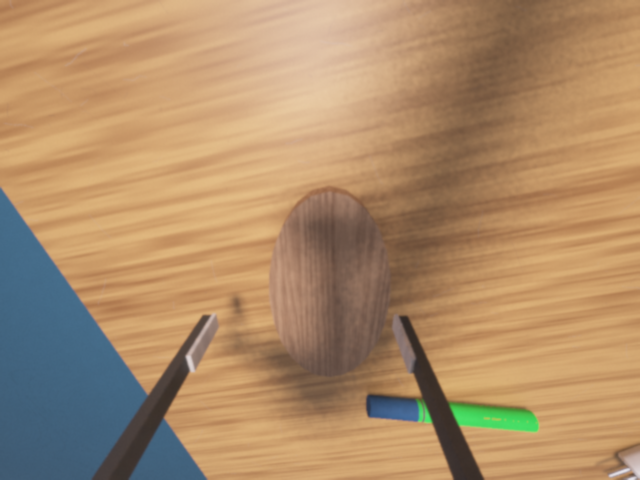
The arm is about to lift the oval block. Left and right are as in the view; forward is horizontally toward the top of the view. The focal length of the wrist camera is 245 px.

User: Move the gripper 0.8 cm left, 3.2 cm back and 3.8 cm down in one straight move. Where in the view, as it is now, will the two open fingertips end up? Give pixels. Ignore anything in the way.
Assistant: [234, 318] and [363, 318]

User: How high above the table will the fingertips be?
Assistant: -0.1 cm

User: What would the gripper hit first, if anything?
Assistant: The oval block

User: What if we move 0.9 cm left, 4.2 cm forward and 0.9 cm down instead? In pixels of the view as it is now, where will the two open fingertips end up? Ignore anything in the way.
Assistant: [193, 242] and [380, 242]
